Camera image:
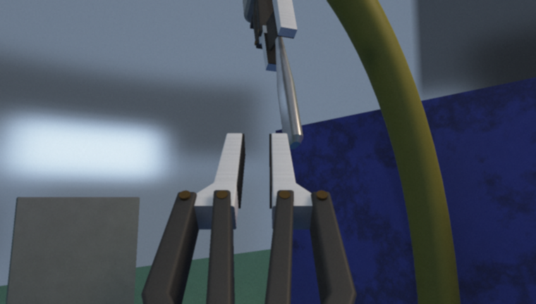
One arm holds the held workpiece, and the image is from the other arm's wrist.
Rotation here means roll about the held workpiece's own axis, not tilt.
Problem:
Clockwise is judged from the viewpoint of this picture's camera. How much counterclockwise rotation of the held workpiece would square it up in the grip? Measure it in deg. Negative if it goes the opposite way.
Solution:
14
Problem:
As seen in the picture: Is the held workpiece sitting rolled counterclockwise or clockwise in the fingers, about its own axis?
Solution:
clockwise
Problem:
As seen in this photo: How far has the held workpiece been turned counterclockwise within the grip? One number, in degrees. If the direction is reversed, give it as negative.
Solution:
-14
